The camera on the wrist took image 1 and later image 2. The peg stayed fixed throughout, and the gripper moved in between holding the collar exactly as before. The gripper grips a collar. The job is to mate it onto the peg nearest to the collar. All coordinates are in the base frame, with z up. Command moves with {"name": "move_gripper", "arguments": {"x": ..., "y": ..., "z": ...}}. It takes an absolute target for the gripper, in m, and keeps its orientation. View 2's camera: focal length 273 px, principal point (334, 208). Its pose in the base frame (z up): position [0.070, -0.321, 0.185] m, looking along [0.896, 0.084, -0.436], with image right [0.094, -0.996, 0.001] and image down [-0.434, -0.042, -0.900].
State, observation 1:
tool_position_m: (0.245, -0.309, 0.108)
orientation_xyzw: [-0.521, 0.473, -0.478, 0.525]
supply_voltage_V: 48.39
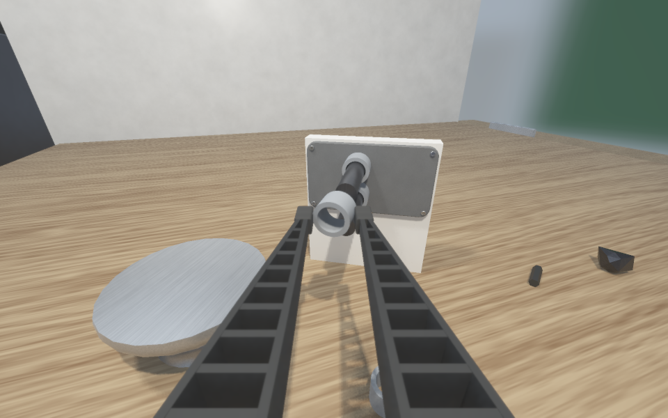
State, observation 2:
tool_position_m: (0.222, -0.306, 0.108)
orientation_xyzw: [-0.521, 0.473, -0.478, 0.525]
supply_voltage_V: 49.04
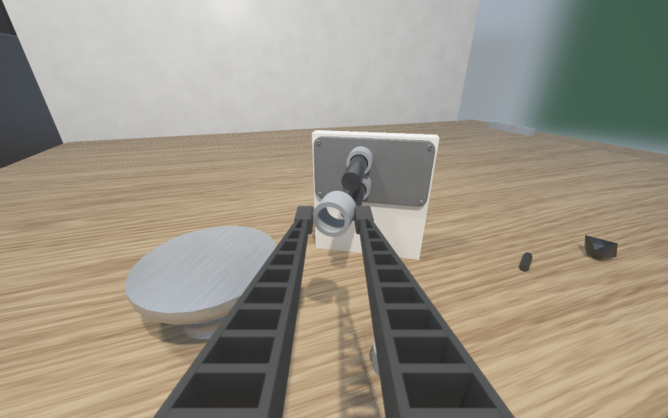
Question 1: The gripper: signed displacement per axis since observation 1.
(-0.023, 0.003, 0.000)
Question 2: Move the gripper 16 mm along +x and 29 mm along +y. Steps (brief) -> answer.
Now at (0.222, -0.306, 0.108)
Move by (0.016, 0.029, 0.000)
x: 0.222 + 0.016 = 0.238
y: -0.306 + 0.029 = -0.277
z: 0.108 + 0.000 = 0.108
Answer: {"name": "move_gripper", "arguments": {"x": 0.238, "y": -0.277, "z": 0.108}}
